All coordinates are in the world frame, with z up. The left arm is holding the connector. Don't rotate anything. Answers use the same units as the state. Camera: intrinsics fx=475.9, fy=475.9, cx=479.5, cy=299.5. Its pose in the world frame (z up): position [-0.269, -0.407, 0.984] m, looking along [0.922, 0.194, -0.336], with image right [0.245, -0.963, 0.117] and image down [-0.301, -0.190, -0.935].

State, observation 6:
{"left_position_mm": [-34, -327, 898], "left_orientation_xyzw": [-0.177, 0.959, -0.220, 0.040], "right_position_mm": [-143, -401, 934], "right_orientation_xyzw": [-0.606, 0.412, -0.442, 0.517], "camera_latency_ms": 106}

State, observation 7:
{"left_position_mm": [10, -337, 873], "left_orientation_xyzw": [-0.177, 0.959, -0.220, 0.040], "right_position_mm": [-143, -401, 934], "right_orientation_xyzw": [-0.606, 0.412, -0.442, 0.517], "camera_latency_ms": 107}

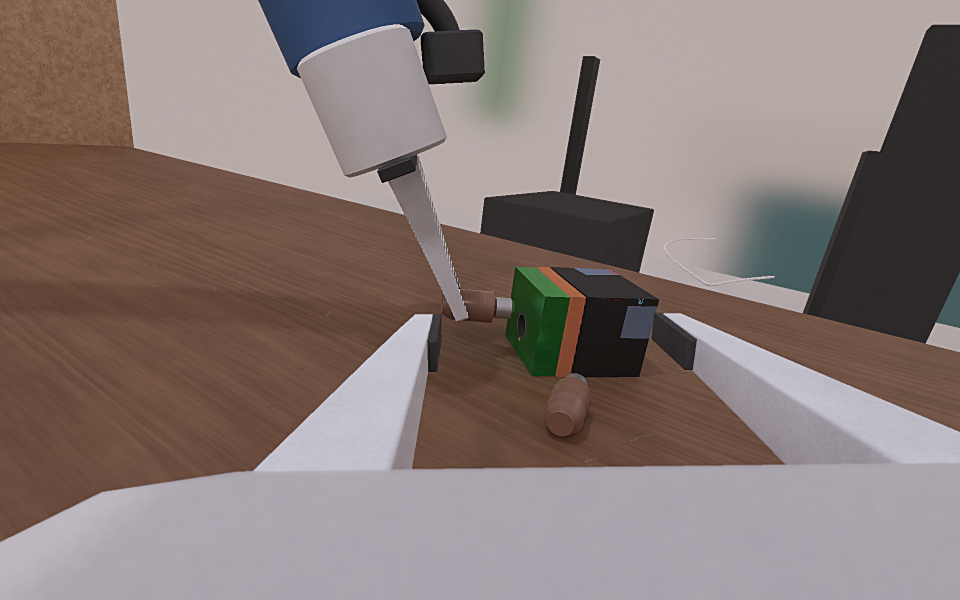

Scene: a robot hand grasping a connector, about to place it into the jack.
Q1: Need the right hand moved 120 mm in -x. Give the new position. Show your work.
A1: Now at [-143, -401, 934]
Move by [-120, 0, 0]
x: -143 - 120 = -263
y: -401 + 0 = -401
z: 934 + 0 = 934
Final answer: [-263, -401, 934]
